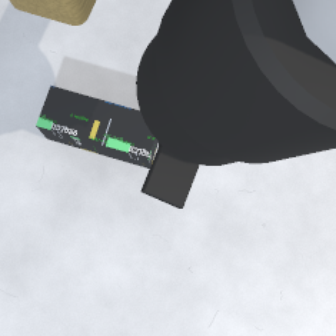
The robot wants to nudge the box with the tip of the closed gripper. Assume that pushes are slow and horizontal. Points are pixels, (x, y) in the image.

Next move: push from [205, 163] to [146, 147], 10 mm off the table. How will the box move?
It slides along with almost no turn.
